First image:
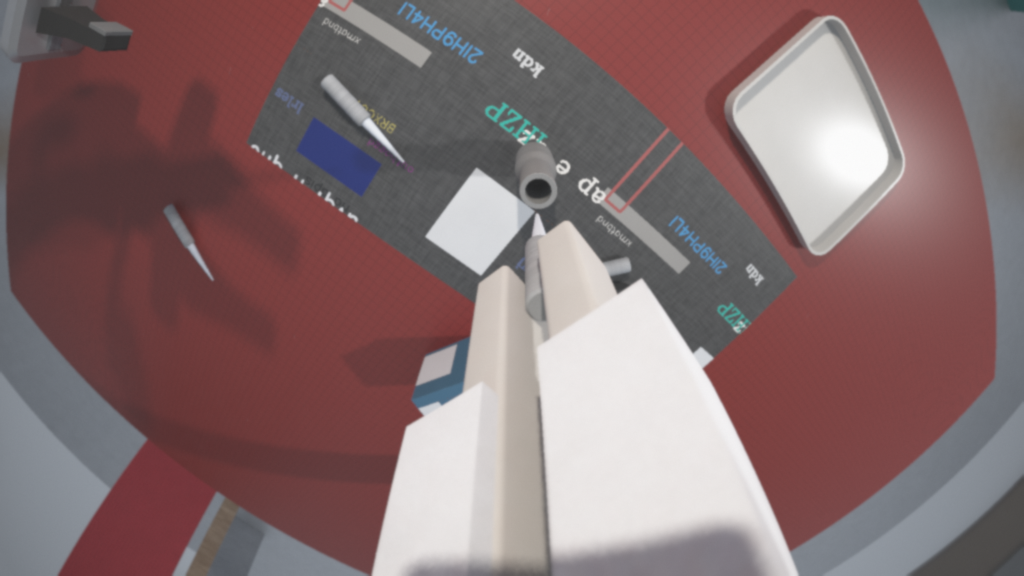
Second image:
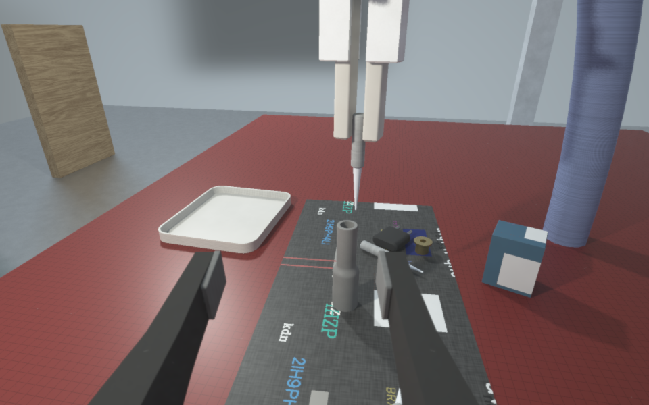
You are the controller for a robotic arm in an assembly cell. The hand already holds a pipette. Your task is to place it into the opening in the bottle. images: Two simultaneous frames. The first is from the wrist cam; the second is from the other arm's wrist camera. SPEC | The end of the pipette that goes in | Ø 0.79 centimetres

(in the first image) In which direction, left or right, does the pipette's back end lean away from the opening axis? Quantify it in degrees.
0.0°

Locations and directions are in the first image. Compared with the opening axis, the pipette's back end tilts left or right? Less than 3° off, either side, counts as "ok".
ok

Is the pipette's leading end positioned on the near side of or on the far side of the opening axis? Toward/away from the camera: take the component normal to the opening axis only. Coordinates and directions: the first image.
far side

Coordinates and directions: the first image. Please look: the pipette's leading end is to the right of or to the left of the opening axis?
left

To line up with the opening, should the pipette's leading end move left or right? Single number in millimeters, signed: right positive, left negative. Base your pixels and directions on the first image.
+1.9
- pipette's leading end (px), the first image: [537, 215]
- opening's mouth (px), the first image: [538, 191]
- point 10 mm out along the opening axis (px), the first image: [538, 196]
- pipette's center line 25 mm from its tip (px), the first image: [538, 232]
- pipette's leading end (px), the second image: [355, 209]
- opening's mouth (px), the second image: [347, 224]
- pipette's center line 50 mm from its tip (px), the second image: [357, 158]
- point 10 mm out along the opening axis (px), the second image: [347, 215]
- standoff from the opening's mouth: 14.4 mm
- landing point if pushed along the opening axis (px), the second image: [355, 223]
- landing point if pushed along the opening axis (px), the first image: [536, 206]

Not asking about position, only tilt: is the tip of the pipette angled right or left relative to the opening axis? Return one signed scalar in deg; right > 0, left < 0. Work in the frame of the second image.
0.0
